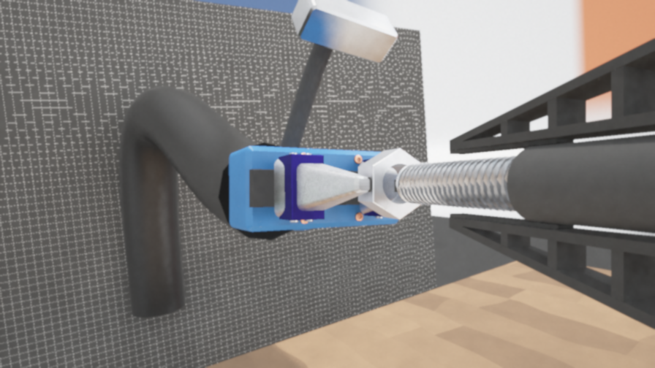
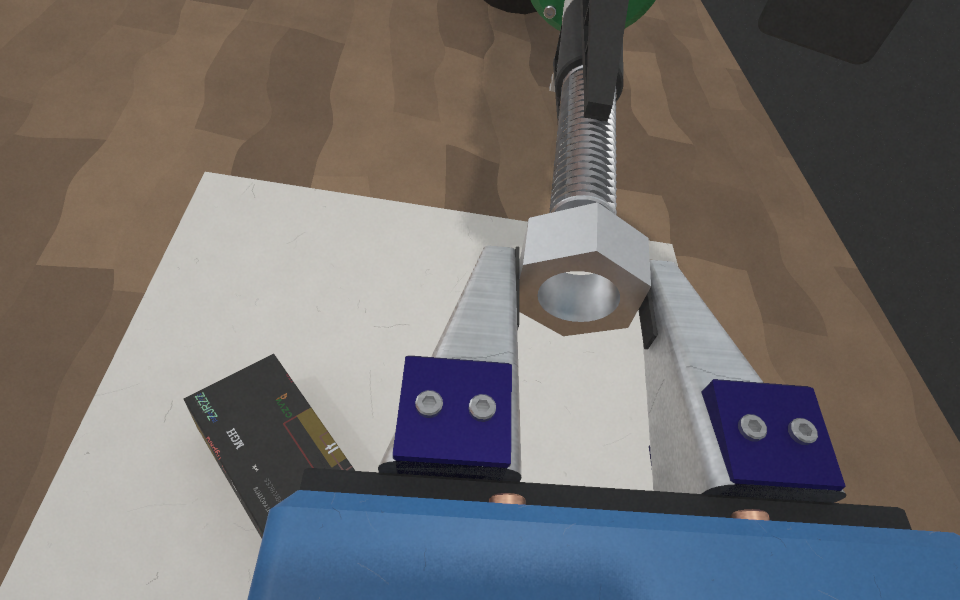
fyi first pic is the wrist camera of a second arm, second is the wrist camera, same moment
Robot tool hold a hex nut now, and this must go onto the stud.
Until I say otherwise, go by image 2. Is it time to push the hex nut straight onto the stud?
Yes. It's lined up and straight, so push it straight on.
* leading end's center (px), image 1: [400, 183]
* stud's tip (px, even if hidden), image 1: [412, 183]
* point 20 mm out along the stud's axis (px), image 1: [386, 183]
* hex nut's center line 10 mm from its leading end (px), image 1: [388, 183]
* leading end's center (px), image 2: [580, 250]
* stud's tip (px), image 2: [582, 222]
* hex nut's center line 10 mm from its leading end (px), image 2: [578, 284]
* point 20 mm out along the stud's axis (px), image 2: [578, 289]
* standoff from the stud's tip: 8.7 mm
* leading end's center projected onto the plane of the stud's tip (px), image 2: [581, 222]
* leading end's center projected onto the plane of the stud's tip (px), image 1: [412, 183]
